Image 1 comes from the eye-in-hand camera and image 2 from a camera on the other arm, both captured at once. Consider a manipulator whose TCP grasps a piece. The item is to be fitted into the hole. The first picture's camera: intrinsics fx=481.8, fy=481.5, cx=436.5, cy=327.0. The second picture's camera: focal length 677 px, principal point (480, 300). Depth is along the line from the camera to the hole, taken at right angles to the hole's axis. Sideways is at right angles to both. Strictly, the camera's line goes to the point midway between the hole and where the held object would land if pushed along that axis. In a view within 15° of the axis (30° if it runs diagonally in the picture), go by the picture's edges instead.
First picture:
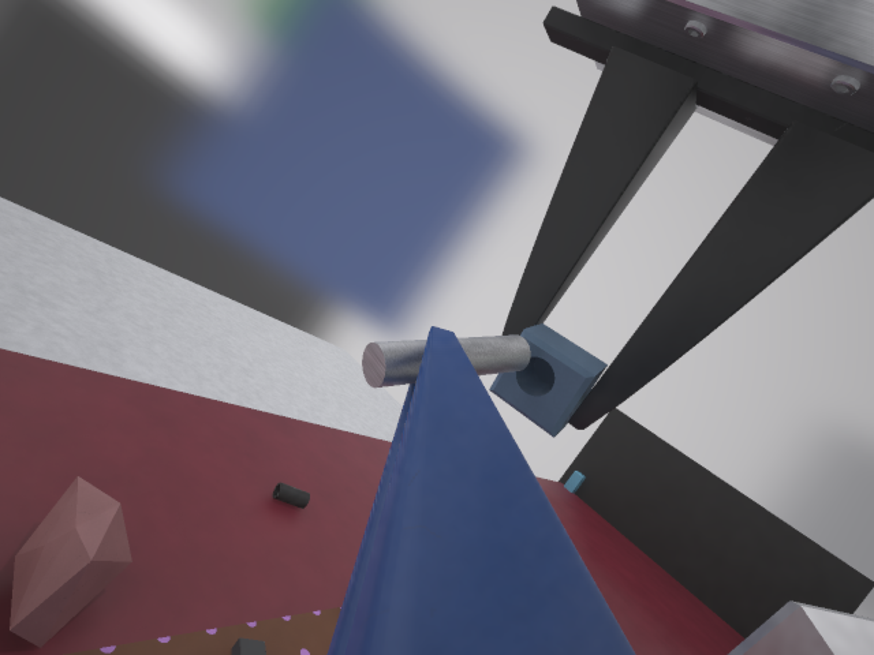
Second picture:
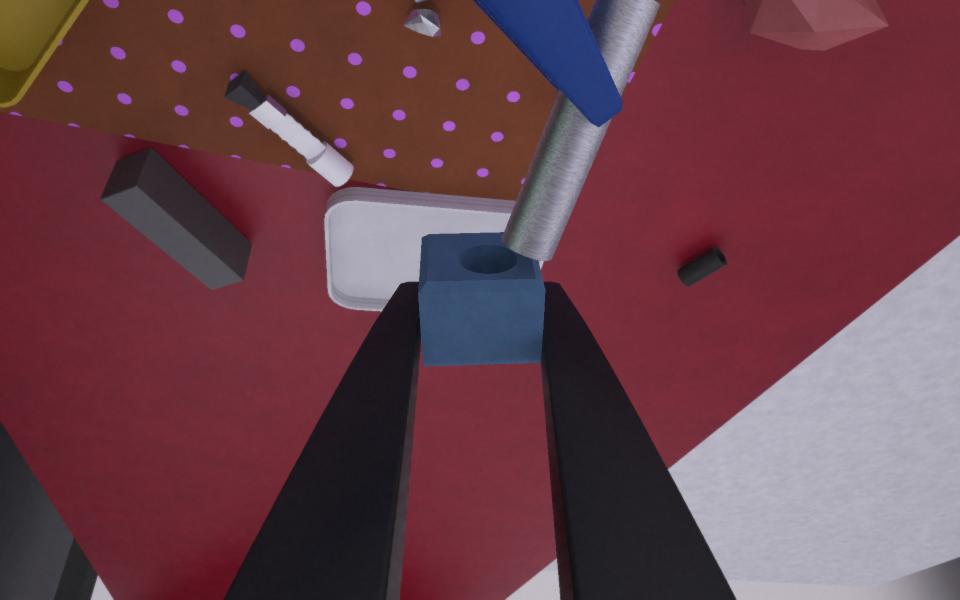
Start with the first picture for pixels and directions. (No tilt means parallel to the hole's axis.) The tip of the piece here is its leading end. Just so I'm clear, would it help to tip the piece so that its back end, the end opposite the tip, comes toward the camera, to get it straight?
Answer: Yes
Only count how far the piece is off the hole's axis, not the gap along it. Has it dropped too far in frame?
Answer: No
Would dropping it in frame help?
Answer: Yes
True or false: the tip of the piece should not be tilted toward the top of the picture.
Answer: False
